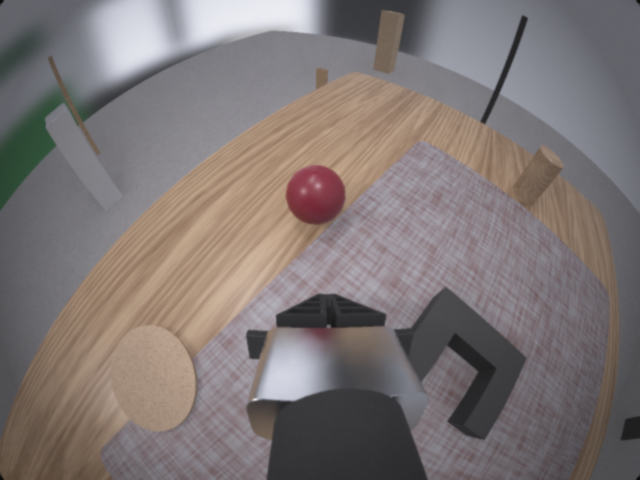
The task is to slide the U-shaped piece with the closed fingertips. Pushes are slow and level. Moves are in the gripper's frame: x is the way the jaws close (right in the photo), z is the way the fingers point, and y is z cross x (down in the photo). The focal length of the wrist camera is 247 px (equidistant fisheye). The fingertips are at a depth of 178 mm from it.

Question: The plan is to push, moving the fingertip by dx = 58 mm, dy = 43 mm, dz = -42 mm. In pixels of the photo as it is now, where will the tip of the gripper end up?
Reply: [408, 378]

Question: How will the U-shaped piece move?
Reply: It slides, and turns counterclockwise by about 40° (seen from above).

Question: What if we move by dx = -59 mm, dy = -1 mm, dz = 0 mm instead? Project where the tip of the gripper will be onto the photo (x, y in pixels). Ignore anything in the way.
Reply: [248, 299]

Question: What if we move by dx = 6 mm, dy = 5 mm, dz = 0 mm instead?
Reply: [334, 308]

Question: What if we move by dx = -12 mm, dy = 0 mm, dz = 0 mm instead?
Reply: [310, 302]

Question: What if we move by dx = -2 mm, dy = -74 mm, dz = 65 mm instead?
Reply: [322, 196]
